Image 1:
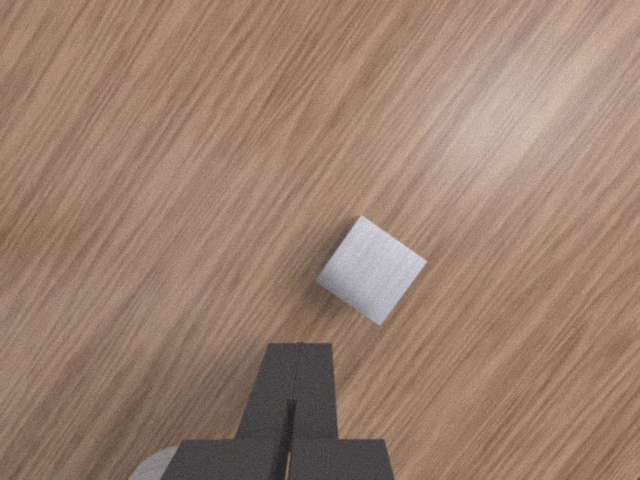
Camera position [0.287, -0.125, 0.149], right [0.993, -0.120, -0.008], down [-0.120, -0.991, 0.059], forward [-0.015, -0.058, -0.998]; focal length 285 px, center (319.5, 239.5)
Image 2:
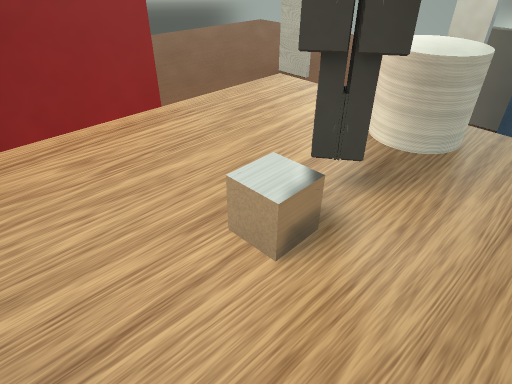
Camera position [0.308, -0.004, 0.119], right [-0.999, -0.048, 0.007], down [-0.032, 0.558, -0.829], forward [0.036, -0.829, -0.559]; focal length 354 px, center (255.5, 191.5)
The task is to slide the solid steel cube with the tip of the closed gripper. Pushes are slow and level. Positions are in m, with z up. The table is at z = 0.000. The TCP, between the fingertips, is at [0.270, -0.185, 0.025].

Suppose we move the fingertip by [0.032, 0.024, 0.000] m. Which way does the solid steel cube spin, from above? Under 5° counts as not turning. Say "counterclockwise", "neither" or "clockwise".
counterclockwise

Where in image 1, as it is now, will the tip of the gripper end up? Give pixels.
[365, 302]
